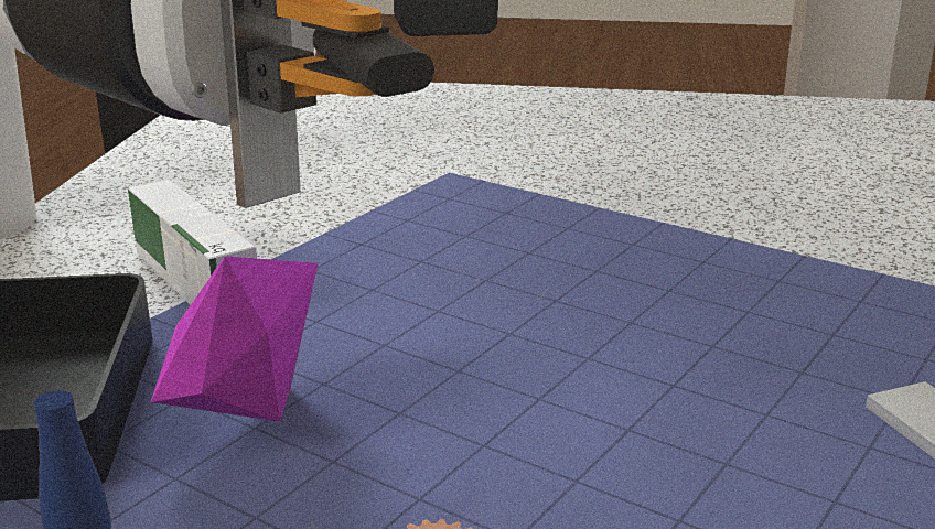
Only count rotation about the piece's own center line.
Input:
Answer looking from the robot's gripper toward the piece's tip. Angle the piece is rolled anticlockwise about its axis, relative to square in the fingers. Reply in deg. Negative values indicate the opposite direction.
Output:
-5
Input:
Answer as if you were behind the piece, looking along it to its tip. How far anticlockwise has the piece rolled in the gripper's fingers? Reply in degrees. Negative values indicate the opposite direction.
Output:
-5
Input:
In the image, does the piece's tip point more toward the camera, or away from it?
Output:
toward
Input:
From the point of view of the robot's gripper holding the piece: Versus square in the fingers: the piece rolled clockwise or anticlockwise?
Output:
clockwise
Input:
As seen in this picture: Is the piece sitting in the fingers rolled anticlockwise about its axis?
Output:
yes
